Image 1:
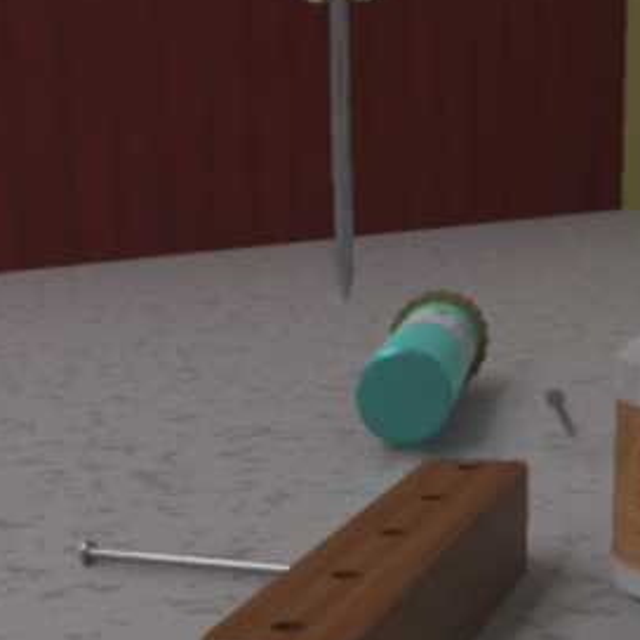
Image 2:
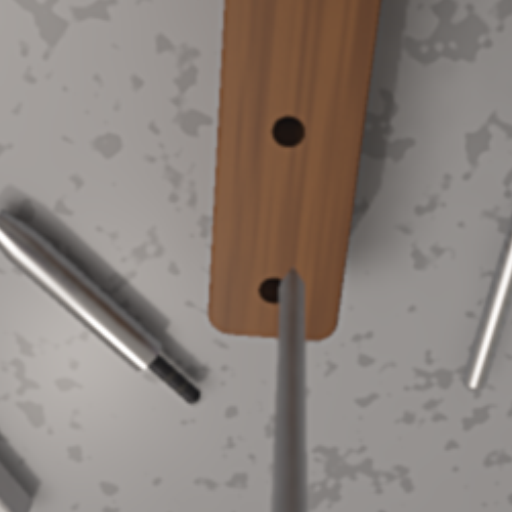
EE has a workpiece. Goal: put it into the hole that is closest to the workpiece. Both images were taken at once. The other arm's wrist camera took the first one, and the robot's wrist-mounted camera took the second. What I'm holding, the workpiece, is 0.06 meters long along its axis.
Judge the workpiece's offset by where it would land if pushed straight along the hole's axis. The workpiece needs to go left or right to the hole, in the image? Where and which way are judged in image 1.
Left

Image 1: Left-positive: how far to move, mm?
1.0 mm

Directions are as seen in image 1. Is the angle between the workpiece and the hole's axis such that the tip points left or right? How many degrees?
0°

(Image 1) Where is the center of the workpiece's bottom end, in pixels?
[345, 301]

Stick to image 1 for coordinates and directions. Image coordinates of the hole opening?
[346, 574]

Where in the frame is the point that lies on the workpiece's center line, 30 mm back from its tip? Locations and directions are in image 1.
[340, 89]

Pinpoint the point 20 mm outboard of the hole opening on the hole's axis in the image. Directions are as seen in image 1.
[342, 449]

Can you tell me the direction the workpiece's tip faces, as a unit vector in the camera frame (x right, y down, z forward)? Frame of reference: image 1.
[0.03, 0.95, 0.32]

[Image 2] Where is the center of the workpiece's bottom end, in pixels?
[292, 268]

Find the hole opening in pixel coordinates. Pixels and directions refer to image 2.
[288, 131]

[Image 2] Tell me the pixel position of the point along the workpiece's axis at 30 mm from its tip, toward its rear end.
[290, 454]

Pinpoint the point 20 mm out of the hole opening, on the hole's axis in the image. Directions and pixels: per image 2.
[286, 185]

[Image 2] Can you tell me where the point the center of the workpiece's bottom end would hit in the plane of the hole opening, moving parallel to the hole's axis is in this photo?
[295, 131]

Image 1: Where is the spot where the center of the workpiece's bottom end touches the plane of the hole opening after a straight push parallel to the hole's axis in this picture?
[352, 575]
